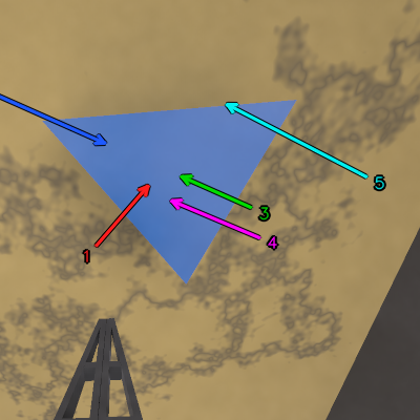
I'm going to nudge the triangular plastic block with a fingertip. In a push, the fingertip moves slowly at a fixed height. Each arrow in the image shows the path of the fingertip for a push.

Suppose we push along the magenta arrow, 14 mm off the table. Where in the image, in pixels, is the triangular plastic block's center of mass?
(166, 170)

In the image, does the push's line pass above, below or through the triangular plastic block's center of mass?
Below it

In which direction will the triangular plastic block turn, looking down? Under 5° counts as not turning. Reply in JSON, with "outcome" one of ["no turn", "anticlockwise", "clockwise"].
{"outcome": "clockwise"}
